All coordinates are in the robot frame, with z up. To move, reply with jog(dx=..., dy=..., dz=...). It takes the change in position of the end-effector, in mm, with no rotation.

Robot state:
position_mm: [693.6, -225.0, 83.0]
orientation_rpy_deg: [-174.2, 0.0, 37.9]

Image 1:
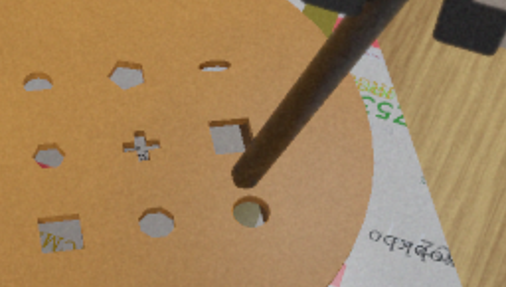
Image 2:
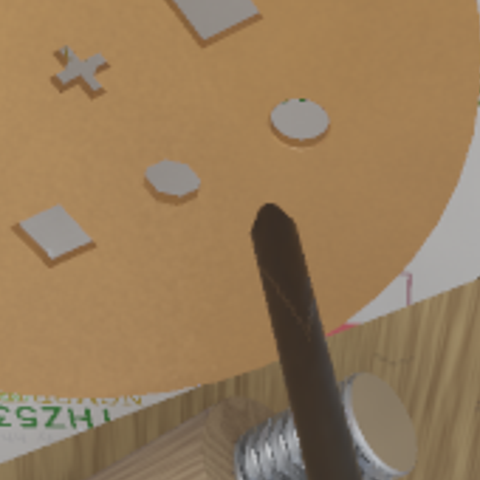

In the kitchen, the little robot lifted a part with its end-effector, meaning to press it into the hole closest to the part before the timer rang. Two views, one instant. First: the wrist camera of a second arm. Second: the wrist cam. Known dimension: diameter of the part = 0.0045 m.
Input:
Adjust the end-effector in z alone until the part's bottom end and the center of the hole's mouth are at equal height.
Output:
jog(dx=0.0, dy=0.0, dz=-10.2)

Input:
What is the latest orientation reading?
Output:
[-174.2, 0.0, 37.9]

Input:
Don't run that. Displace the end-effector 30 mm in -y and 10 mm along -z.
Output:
jog(dx=0.0, dy=-30.0, dz=-10.0)
